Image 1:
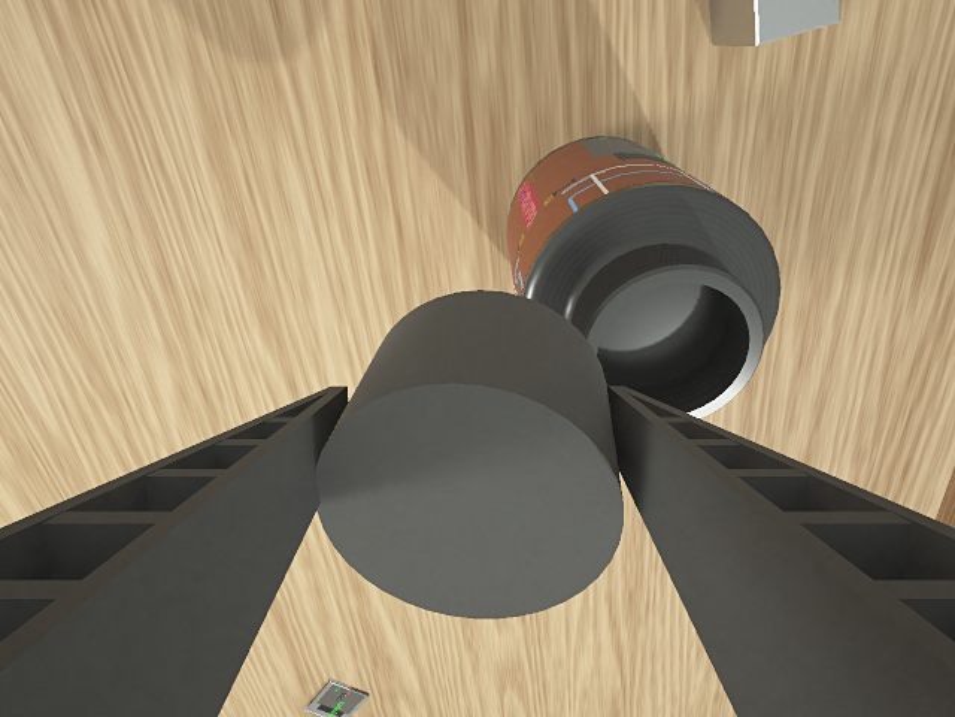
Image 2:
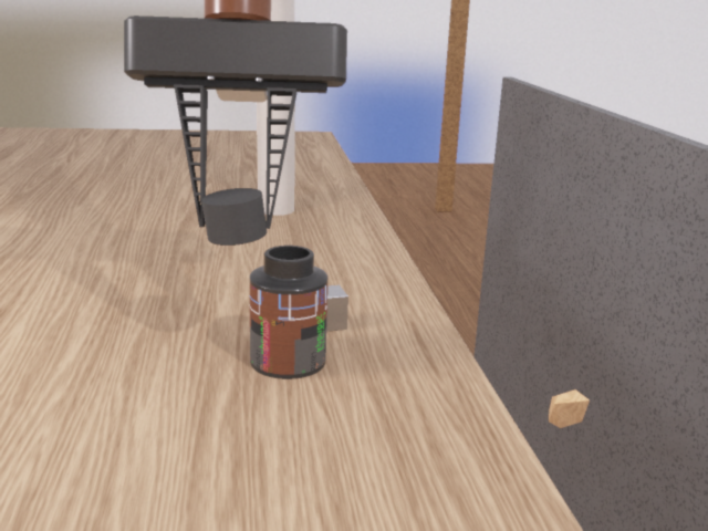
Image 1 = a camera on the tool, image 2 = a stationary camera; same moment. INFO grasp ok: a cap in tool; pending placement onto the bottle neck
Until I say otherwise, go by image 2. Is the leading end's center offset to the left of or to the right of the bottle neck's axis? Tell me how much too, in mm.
38 mm left
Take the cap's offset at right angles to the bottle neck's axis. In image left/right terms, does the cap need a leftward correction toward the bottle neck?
No
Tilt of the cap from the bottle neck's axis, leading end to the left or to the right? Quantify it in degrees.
7° right
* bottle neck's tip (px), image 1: (672, 353)
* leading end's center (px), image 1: (486, 399)
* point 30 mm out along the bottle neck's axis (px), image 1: (727, 441)
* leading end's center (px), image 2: (237, 235)
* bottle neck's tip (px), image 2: (289, 252)
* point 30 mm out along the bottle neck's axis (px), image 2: (289, 214)
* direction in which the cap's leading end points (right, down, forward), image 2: [0.08, 0.93, 0.36]
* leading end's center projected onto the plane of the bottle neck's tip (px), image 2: (237, 252)
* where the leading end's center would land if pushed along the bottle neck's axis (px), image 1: (485, 364)
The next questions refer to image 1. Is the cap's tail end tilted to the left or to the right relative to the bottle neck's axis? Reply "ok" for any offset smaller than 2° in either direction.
left
